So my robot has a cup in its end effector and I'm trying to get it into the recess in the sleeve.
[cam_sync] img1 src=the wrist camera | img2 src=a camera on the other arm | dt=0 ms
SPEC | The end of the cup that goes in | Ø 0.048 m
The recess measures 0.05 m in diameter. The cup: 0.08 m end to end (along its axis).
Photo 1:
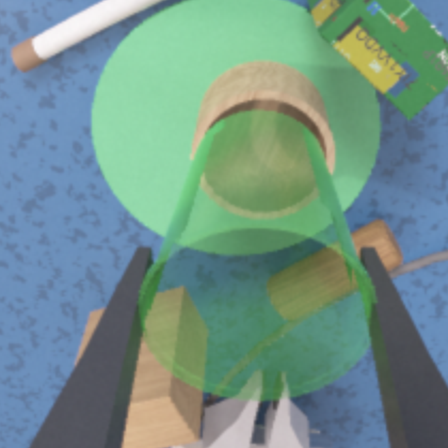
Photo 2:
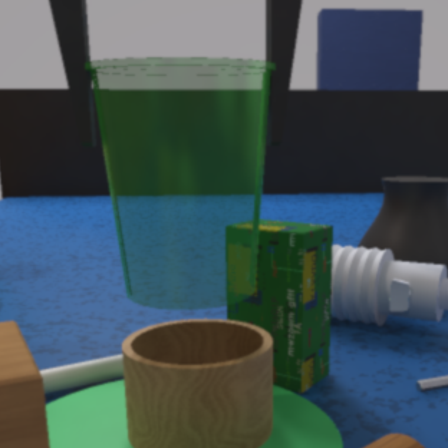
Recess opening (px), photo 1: (263, 158)
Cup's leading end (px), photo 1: (259, 170)
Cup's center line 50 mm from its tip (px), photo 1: (258, 253)
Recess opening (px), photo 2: (198, 340)
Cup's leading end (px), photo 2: (191, 290)
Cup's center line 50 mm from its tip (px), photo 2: (185, 155)
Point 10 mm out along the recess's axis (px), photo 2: (197, 315)
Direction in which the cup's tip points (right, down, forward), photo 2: [0.01, 0.96, 0.30]
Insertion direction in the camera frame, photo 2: [0.00, 0.97, 0.26]
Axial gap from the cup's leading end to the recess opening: 18.8 mm
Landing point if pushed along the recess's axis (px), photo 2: (193, 337)
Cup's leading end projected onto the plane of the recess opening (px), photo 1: (258, 147)
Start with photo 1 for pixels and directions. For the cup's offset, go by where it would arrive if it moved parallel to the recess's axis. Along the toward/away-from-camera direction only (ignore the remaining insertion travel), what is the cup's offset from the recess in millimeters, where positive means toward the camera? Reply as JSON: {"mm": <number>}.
{"mm": 4.7}
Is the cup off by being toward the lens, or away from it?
Toward the lens, 4.7 mm.
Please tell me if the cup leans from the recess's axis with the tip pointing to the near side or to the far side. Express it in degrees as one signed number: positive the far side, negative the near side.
-2.0
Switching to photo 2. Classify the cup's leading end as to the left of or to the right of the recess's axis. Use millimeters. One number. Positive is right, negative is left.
-1.9
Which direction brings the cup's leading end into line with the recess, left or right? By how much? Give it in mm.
Right, 1.9 mm
